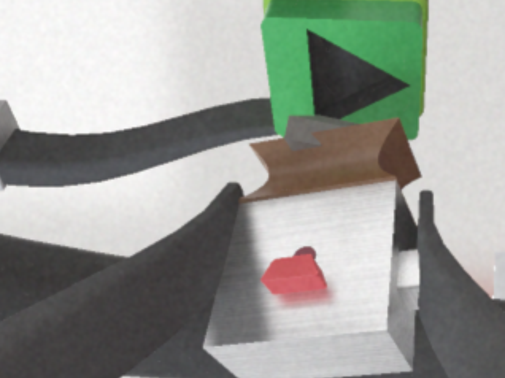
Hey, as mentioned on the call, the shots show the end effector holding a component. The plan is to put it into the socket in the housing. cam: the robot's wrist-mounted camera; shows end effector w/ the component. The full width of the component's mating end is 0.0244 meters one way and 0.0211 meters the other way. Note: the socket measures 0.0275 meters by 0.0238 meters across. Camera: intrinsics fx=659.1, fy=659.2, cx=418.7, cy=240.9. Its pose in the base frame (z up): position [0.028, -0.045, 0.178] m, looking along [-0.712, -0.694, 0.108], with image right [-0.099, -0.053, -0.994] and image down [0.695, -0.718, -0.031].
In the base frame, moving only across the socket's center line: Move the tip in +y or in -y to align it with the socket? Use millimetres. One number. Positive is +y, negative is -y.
6
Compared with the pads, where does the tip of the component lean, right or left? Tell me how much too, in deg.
0°
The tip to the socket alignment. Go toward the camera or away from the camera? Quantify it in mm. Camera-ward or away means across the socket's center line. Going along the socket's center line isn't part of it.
Toward, 6 mm
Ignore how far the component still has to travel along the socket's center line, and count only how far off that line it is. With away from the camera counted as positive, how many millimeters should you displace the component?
-6 mm
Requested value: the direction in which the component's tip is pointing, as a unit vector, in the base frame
[-0.98, 0.18, 0.06]
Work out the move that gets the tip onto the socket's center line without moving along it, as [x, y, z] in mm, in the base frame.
[-0.1, 6.2, -0.7]
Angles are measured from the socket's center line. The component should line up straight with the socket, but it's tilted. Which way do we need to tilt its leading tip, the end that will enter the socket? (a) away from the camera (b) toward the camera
a
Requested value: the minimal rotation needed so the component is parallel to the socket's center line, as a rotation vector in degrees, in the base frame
[1, 2, 10]
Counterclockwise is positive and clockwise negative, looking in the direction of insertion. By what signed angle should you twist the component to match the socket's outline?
-17°
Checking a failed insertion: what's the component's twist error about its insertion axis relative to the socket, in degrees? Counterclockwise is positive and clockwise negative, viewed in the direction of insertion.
17°
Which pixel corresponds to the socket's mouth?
(344, 83)
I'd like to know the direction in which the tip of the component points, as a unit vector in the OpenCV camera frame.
[0.03, -0.82, 0.58]
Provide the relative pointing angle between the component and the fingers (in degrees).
31°
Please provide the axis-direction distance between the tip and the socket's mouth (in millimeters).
10 mm
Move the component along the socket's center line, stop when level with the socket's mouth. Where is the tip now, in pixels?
(345, 106)
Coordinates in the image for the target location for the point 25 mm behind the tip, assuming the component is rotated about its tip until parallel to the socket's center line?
(331, 199)
